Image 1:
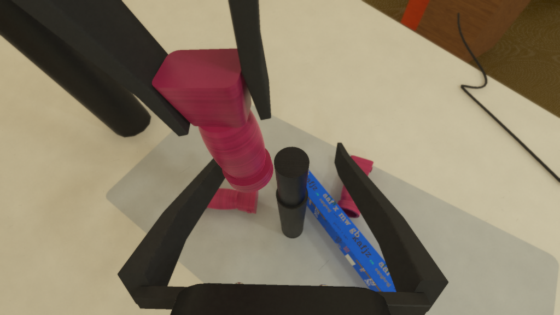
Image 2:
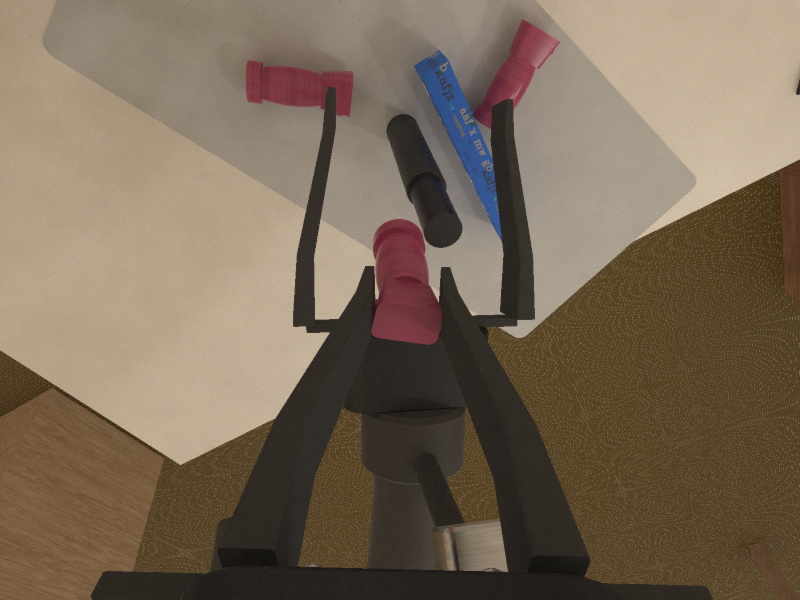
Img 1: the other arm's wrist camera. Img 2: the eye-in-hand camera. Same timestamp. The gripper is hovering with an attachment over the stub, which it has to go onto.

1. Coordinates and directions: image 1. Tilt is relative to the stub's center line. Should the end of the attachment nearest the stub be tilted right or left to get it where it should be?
left

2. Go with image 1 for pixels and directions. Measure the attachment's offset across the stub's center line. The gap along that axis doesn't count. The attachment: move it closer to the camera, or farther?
Farther

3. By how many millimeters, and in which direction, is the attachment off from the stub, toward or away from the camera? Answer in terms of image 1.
2 mm toward the camera

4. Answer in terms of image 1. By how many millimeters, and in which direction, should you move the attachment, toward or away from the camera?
2 mm away from the camera

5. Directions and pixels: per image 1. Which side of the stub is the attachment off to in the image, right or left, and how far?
Left, 23 mm

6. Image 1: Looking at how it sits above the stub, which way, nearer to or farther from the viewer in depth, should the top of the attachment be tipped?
Toward the viewer
